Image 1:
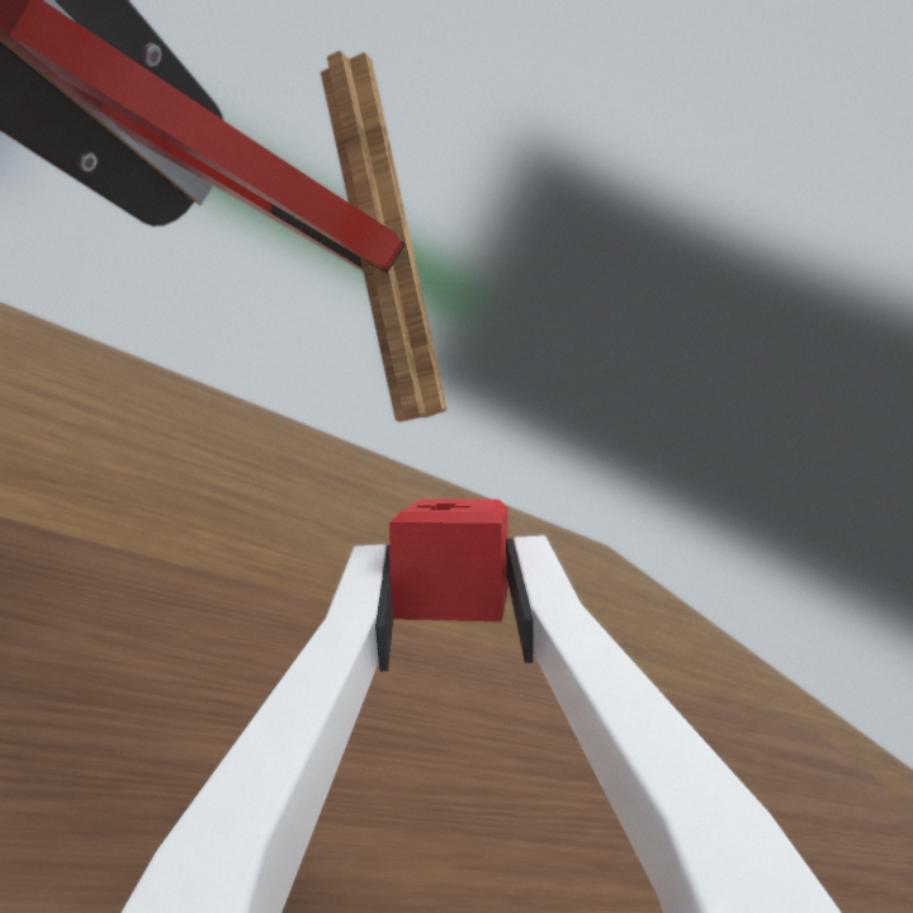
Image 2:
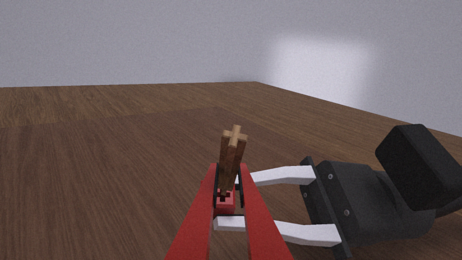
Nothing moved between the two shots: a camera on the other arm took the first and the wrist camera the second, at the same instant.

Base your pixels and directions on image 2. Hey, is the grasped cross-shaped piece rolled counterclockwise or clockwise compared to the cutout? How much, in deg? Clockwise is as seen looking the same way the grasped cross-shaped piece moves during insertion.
Clockwise, 12°
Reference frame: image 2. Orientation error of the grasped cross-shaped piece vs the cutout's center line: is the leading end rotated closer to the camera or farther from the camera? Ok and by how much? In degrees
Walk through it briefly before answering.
If it were straight, the grasped cross-shaped piece would be seen about 28° from end-on
It's seen about 17° from end-on
Its rear end leans 28 - 17 = 11° closer to the camera, so its leading end points farther from the camera
=> Farther, 11°
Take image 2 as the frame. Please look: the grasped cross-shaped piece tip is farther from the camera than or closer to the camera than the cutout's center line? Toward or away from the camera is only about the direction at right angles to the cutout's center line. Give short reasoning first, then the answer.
Image 2: leading end at (224, 187), cutout at (222, 194)
Image 1: leading end at (421, 417), cutout at (443, 506)
Let g be the gap along the axis, d the offset away from image 2's camera, and s the offset to the right in image 2
s ≈ 0.8 mm
In image 2 it looks 4.6 mm out along the axis: 0.45 g + 0.89 d = 4.6
In image 1 it looks 18.2 mm out along the axis: 0.99 g - 0.03 d - 0.11 s = 18.2
Solving: g = 18.3 mm, d = -4.1 mm
=> Closer
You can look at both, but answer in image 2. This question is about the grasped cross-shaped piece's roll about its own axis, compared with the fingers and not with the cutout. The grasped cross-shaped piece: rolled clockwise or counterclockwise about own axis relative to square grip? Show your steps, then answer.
Across its leading end, its midline runs from (218, 186) to (231, 189)
Square in the fingers, that would run from (217, 187) to (231, 187)
So it's rolled about 13° clockwise
=> Clockwise
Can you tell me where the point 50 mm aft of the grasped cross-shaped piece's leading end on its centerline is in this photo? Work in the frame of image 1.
(369, 175)
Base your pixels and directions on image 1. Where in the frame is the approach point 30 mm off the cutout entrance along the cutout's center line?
(441, 358)
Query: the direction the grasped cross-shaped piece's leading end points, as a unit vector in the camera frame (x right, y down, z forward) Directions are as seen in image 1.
[0.21, 0.98, 0.00]
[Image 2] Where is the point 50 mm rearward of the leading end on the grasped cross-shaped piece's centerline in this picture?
(230, 158)
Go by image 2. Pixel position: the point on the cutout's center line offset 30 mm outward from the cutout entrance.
(225, 173)
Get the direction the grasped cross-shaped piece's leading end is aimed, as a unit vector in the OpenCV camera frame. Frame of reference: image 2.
[-0.08, 0.50, 0.87]
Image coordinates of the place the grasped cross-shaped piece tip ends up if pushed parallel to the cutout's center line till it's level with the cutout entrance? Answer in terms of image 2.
(223, 200)
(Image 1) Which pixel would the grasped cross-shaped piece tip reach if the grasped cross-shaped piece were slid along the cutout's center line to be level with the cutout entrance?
(422, 506)
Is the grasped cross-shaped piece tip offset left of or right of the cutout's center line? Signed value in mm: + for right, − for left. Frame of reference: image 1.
-4.1
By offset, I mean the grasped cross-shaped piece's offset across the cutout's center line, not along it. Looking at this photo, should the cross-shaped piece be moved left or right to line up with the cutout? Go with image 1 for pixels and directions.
It should be moved right.
